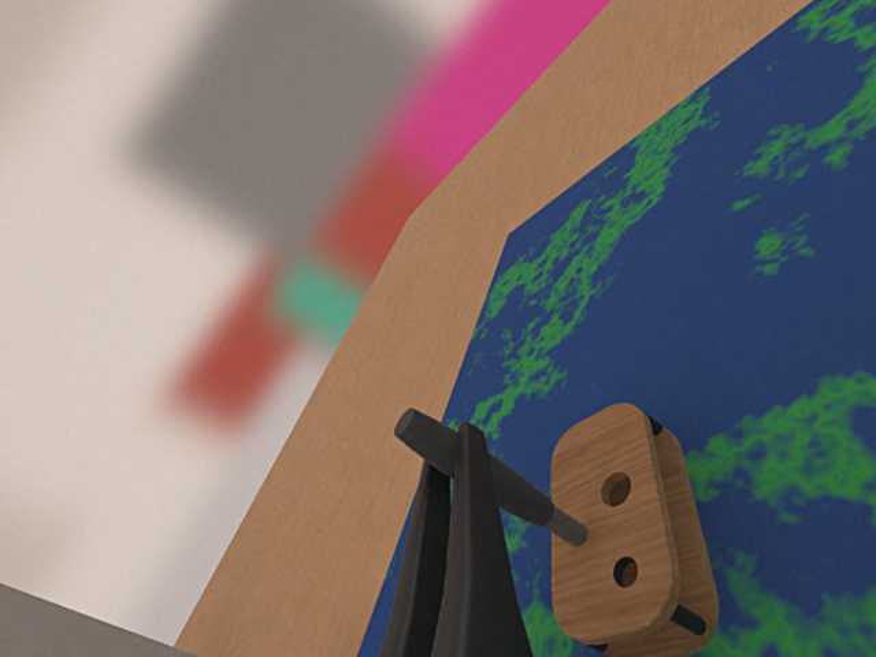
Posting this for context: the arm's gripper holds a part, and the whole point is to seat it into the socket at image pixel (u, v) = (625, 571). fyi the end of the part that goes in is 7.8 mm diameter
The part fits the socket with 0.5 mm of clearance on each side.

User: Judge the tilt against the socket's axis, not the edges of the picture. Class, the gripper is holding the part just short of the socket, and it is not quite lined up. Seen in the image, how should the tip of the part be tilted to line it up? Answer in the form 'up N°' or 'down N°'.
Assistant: up 2°
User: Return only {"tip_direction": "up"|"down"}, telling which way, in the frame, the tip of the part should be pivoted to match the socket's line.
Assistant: {"tip_direction": "up"}
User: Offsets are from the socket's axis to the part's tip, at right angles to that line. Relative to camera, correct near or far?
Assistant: Near
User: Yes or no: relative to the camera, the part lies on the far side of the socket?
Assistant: Yes
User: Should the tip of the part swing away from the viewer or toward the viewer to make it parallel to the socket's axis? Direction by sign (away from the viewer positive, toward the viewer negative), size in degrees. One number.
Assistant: 1
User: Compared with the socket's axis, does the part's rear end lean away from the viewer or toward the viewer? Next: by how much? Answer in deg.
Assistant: 1° away
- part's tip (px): (579, 535)
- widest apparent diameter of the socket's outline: 31 px
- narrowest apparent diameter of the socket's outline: 25 px
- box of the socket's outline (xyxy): [613, 556, 638, 587]
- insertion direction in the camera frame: [0.78, 0.54, 0.30]
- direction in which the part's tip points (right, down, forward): [0.77, 0.57, 0.28]
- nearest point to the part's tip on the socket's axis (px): (623, 570)
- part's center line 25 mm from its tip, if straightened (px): (525, 503)
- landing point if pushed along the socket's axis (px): (580, 536)
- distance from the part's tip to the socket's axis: 22 mm
